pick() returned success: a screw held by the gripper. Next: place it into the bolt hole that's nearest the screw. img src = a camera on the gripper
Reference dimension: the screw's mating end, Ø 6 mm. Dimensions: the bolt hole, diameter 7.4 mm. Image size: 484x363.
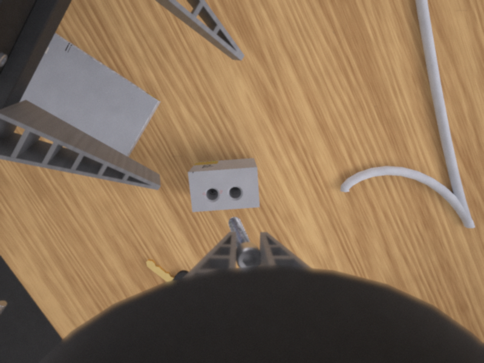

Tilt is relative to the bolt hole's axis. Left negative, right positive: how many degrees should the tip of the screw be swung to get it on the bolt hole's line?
9°
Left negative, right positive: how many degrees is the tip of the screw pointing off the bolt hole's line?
-9°
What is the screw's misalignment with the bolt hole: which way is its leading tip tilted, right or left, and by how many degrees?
Left, 9 degrees
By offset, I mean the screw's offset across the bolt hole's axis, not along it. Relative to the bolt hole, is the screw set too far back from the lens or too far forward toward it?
Too far back from the lens, 3.0 mm.
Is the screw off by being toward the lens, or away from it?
Away from the lens, 3.0 mm.
